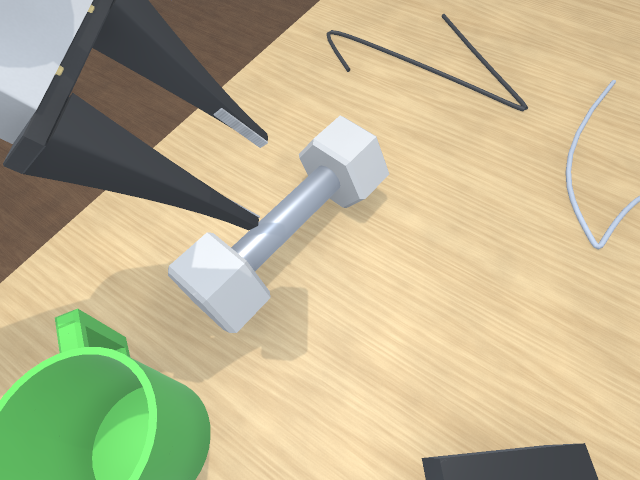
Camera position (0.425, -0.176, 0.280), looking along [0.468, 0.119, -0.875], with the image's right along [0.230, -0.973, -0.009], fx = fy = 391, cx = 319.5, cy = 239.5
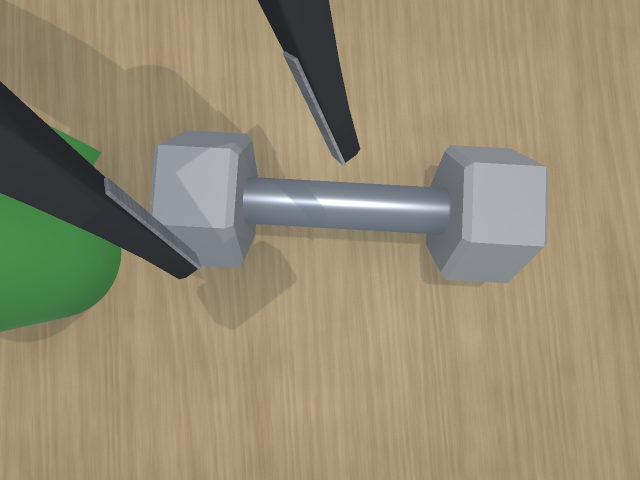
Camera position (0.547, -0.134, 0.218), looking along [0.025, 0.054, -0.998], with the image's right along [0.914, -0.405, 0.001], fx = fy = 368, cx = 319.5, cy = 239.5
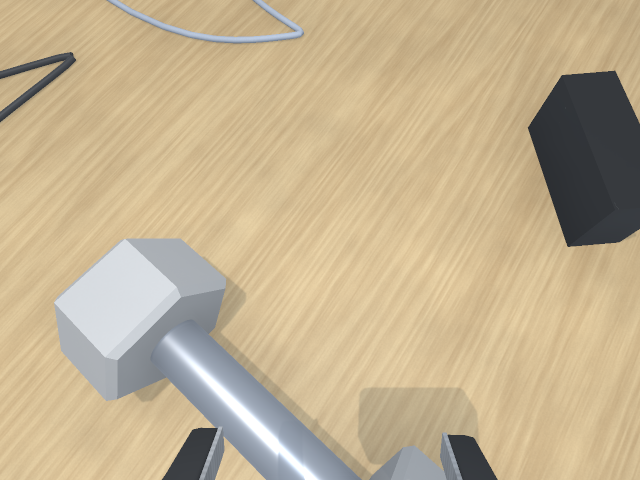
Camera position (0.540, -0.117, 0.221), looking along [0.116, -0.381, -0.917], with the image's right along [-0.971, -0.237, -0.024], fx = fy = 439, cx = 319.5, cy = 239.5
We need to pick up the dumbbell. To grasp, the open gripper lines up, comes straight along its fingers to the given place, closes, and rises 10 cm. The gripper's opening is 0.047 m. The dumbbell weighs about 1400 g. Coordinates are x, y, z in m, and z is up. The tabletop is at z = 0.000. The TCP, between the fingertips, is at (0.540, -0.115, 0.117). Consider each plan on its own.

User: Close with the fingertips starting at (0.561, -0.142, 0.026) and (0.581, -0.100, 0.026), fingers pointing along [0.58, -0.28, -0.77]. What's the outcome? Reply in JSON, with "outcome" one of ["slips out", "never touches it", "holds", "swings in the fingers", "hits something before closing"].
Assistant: {"outcome": "holds"}

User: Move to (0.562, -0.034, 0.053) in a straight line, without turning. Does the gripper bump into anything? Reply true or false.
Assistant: false
